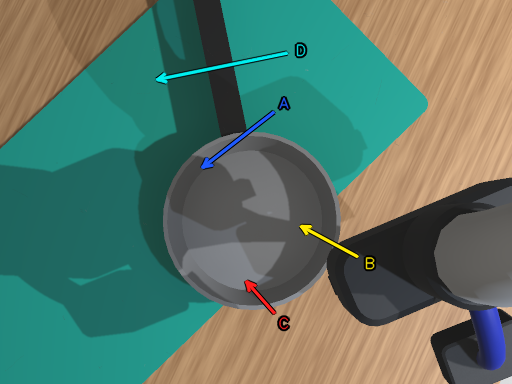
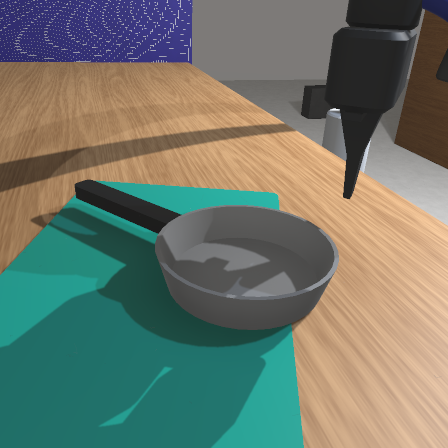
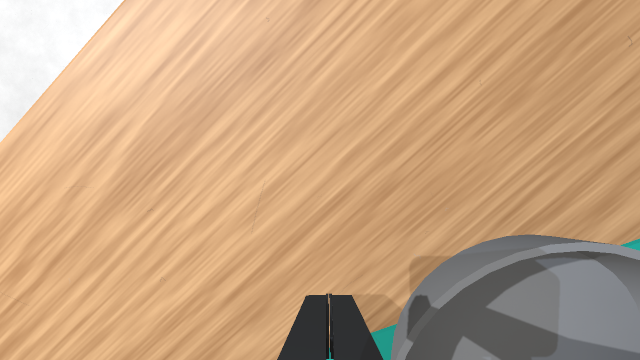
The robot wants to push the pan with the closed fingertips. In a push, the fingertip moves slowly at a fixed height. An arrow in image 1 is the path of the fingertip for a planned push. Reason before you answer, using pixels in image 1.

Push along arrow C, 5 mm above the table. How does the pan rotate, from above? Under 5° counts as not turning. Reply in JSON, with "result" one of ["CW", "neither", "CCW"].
Center of mass: (249, 206)
Path: (274, 312) to (246, 282)
Looking along the push, its line passes 44 mm left of the center of mass.
Pushing on the left turns it clockwise.
Answer: {"result": "CW"}
